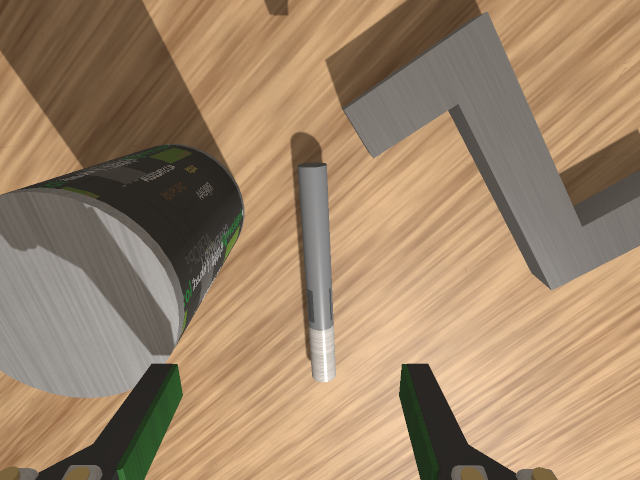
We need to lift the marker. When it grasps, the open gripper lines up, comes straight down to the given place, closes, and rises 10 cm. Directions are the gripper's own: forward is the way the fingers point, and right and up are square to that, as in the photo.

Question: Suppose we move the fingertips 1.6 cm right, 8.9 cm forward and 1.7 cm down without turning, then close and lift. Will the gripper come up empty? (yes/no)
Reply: yes

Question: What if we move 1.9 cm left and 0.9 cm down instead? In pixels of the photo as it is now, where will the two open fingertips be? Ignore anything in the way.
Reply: [126, 401] and [339, 402]

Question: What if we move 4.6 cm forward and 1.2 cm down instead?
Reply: [221, 327] and [379, 327]
